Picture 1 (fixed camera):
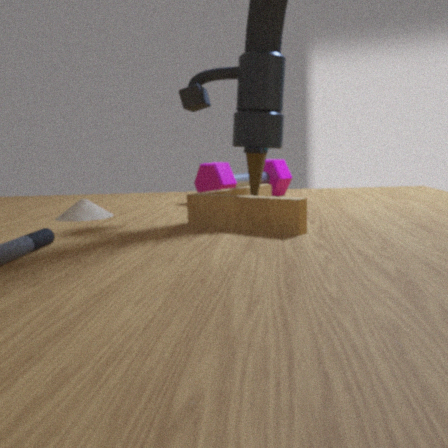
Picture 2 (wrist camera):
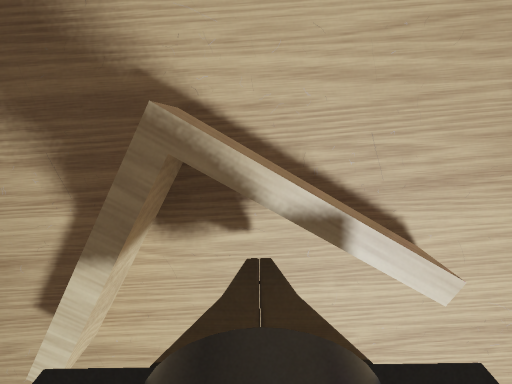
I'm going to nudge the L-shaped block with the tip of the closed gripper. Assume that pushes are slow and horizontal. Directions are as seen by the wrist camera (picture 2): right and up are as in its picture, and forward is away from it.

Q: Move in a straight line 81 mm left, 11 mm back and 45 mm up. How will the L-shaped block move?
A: It slides along with almost no turn.

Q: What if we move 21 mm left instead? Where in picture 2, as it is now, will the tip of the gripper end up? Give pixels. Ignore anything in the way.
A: (215, 262)
